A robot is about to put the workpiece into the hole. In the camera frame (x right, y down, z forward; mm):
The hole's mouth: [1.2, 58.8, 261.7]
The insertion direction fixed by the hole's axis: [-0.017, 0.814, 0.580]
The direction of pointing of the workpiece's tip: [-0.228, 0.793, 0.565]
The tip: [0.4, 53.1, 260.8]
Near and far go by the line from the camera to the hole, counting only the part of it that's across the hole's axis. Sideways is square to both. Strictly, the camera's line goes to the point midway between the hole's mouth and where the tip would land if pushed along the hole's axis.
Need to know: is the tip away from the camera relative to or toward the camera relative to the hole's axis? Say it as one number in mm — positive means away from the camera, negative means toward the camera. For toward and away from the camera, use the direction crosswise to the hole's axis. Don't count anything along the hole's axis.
+2.6
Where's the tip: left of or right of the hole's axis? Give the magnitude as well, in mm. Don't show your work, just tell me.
Left, 1.0 mm
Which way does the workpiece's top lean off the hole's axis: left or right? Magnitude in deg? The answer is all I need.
Right, 12.2°
